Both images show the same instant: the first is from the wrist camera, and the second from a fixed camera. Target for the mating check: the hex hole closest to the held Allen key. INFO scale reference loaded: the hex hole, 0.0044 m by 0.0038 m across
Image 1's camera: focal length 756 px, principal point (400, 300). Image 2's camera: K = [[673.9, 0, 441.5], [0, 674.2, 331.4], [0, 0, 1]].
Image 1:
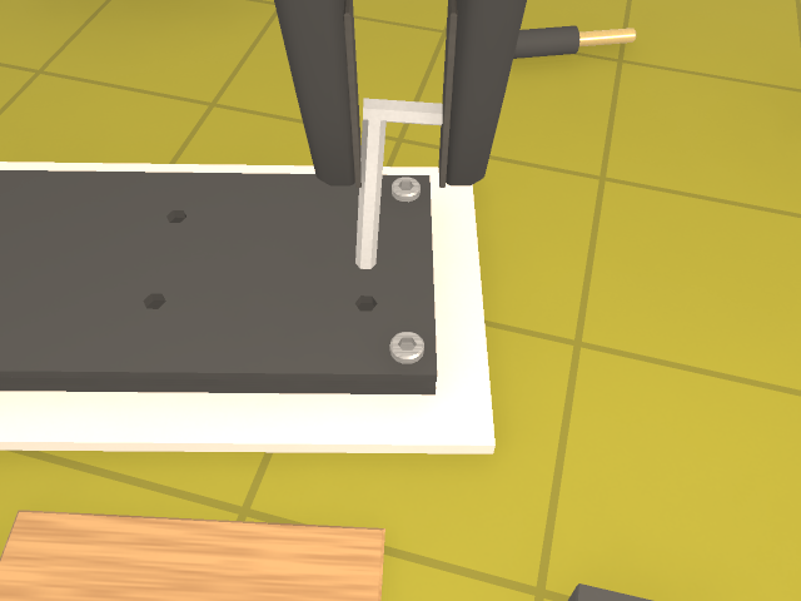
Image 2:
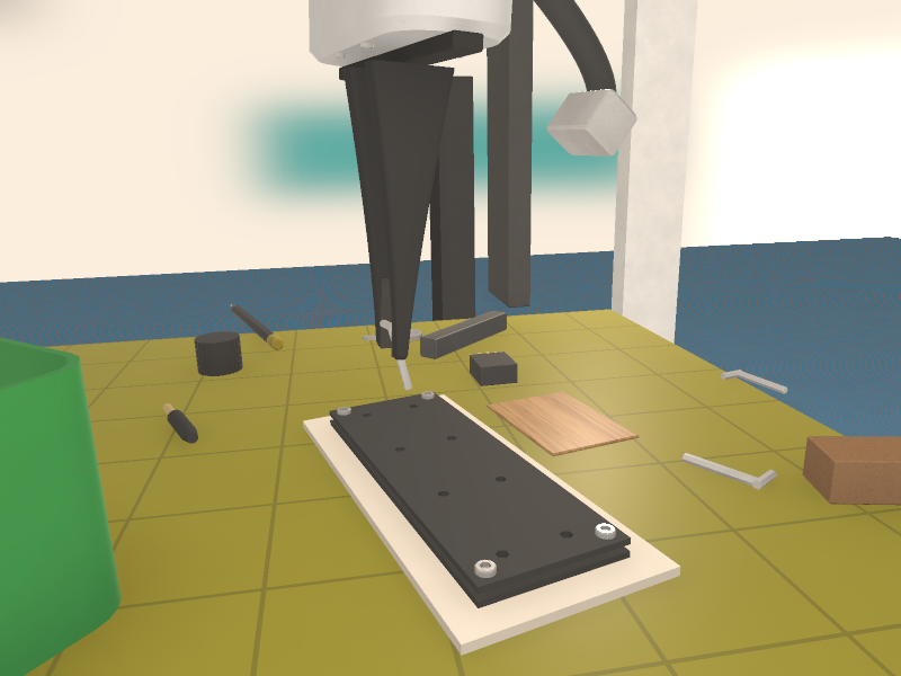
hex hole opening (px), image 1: (366, 303)
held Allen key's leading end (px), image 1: (365, 264)
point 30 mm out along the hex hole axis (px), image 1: (362, 190)
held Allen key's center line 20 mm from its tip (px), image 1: (371, 171)
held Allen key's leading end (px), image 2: (408, 388)
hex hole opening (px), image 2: (413, 406)
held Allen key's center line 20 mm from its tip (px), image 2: (397, 349)
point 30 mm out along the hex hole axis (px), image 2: (411, 345)
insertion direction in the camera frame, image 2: [0.02, 0.96, 0.26]
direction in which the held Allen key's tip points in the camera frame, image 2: [0.24, 0.93, 0.29]
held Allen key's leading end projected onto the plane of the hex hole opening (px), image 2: (409, 407)
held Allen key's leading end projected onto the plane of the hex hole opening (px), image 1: (366, 294)

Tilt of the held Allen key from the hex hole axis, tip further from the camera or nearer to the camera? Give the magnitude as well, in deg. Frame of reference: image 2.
1.2° further

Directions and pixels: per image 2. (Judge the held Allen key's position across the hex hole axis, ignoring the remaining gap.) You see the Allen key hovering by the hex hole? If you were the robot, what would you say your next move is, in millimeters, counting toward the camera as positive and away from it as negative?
-0.8 mm

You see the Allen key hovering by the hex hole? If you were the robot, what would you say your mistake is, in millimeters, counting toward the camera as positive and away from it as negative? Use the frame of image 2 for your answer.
+0.8 mm

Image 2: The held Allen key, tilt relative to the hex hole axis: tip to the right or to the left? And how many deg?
12.5° right

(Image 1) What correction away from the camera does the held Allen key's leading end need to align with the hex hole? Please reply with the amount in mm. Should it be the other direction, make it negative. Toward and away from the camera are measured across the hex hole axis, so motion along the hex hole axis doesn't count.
-2.2

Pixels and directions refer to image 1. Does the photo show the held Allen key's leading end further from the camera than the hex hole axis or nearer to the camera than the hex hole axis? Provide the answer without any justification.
further

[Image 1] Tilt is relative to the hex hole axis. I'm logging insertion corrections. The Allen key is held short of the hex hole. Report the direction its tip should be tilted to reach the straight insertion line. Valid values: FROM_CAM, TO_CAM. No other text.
FROM_CAM

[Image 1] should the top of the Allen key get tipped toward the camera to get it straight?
yes
